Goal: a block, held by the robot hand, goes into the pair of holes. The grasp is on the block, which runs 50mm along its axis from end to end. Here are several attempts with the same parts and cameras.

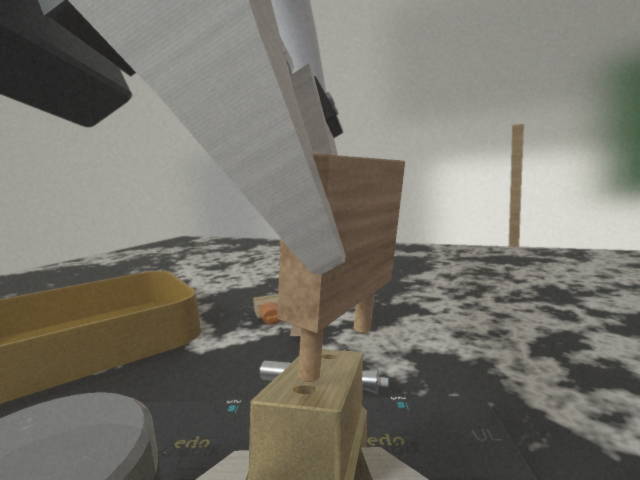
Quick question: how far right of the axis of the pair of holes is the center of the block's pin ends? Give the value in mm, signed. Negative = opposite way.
5.2
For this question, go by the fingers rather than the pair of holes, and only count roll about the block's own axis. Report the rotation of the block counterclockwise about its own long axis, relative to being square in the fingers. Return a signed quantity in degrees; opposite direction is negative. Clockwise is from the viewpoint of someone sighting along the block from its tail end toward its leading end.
-18
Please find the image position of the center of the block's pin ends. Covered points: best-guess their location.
[338, 350]
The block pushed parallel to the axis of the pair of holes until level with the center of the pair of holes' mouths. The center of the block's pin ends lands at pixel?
[338, 369]
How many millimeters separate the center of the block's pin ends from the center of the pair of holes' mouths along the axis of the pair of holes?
4.9 mm

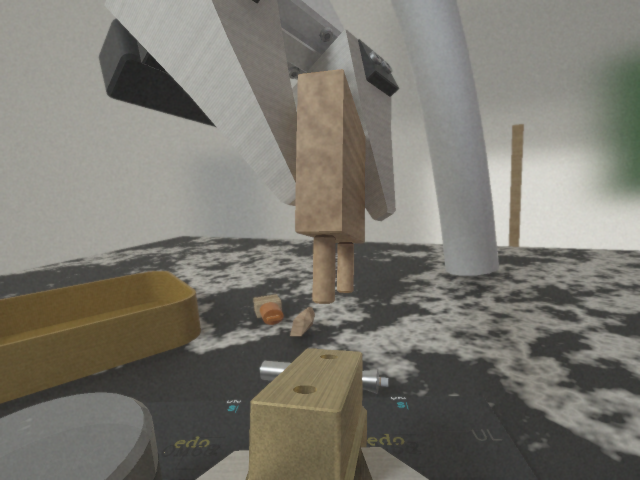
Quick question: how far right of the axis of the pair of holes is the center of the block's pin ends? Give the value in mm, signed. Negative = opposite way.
4.2
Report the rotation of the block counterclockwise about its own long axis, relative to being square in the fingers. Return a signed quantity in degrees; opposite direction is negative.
28
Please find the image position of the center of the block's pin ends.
[336, 296]
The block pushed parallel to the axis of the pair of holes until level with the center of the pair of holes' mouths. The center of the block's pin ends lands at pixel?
[335, 371]
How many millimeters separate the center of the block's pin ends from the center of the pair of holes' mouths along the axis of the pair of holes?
19.3 mm

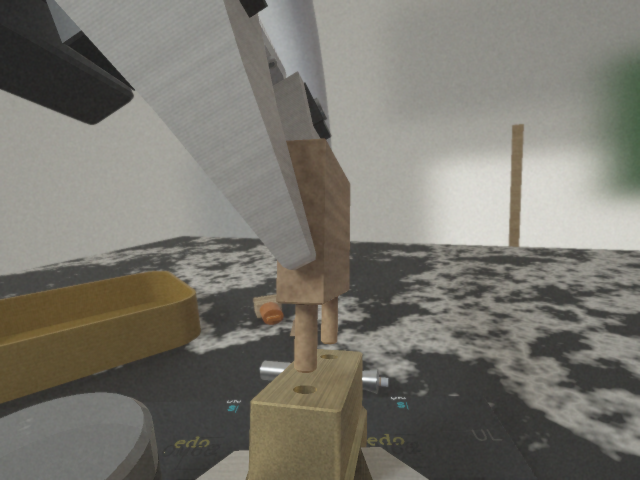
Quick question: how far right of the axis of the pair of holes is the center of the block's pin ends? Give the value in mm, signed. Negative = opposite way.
0.0
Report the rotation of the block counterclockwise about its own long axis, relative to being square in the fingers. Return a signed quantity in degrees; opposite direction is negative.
0
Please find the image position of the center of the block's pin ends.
[319, 354]
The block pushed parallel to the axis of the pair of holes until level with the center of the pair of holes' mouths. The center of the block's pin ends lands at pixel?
[318, 370]
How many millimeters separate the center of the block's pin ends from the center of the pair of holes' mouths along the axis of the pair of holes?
4.2 mm

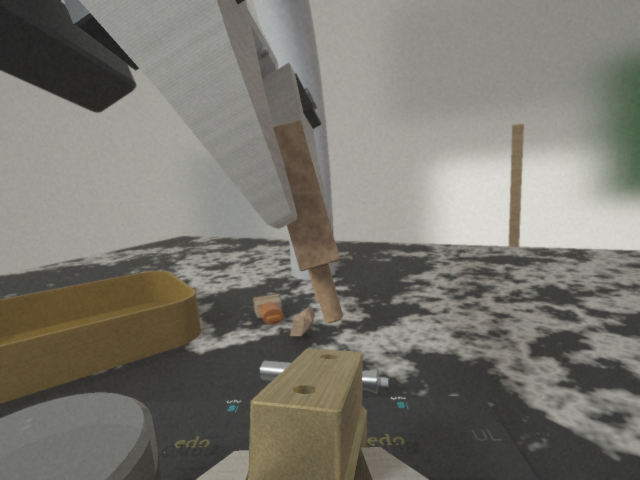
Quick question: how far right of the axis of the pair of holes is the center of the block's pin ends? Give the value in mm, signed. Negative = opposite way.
2.5
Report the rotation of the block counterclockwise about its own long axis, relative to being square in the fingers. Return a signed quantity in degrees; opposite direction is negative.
15
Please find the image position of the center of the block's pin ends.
[328, 309]
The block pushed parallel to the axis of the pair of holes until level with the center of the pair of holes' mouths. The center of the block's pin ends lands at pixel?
[328, 357]
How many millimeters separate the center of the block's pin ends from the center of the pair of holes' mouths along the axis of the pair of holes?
14.4 mm

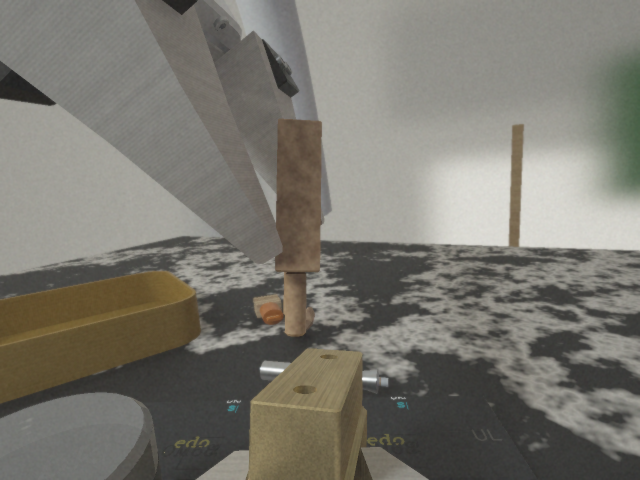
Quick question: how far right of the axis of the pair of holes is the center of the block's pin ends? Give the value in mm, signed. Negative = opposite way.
-7.3
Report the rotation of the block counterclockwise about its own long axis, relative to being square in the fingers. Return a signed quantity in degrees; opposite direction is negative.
18
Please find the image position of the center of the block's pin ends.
[293, 323]
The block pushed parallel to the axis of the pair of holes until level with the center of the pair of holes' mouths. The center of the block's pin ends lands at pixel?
[292, 363]
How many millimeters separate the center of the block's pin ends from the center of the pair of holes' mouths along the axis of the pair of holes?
11.0 mm

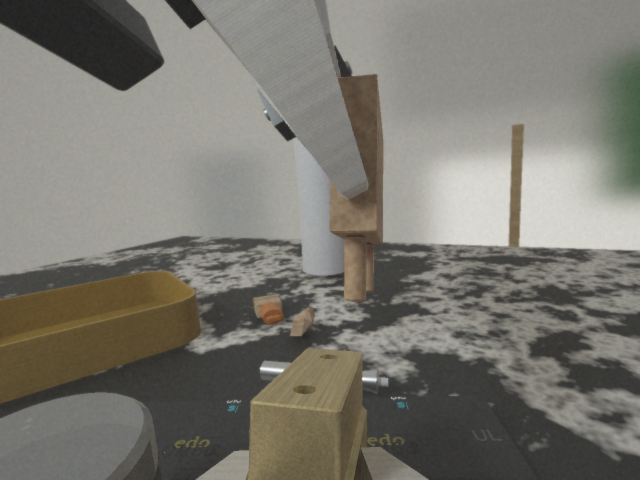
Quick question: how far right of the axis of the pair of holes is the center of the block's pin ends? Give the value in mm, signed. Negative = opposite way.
10.9
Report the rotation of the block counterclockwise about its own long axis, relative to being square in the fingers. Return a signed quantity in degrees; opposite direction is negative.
0
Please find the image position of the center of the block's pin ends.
[360, 295]
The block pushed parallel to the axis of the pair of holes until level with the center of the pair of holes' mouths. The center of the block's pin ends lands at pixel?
[360, 369]
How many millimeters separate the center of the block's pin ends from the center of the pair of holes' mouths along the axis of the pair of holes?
19.5 mm

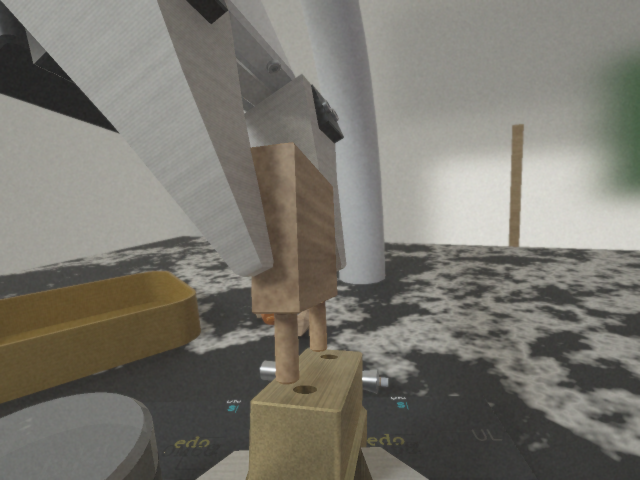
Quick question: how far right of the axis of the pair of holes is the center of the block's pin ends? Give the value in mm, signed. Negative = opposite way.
-3.5
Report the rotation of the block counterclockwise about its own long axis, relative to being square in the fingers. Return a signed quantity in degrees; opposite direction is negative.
9
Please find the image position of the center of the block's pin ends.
[305, 363]
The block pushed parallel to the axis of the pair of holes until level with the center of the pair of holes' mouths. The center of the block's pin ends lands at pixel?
[305, 373]
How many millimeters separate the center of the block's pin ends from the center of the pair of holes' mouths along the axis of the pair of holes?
2.4 mm

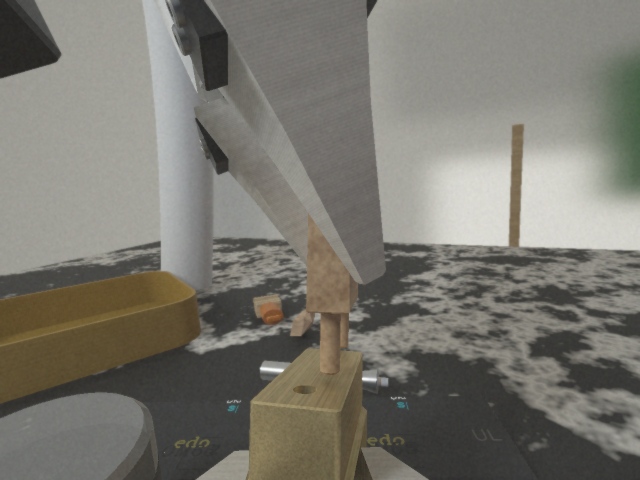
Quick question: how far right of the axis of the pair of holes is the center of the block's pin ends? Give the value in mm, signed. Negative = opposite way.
4.7
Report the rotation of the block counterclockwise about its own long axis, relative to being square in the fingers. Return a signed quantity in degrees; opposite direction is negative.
-23
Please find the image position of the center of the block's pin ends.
[336, 357]
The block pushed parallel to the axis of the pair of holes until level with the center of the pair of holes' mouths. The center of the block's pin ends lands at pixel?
[336, 361]
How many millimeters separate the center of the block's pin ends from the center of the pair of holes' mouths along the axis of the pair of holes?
1.0 mm
